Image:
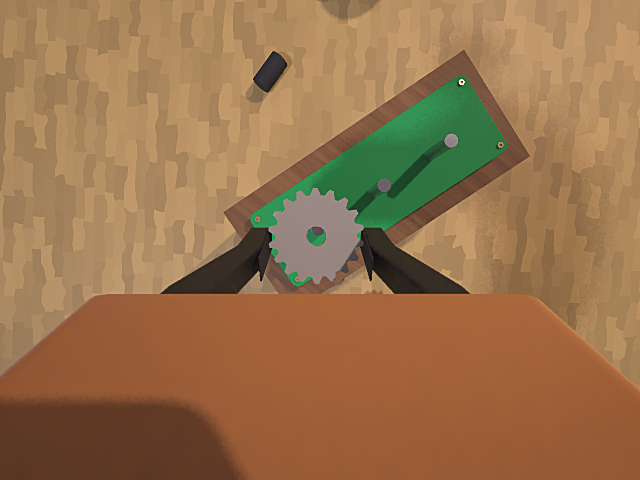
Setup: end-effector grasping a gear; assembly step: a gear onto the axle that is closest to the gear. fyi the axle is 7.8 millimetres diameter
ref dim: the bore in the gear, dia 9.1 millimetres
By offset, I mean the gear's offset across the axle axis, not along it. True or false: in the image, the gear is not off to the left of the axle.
False

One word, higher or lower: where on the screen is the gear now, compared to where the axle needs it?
lower

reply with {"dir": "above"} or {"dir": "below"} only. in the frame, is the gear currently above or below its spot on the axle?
{"dir": "below"}

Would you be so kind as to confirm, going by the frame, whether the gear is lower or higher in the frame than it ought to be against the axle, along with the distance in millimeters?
Lower, 3 mm
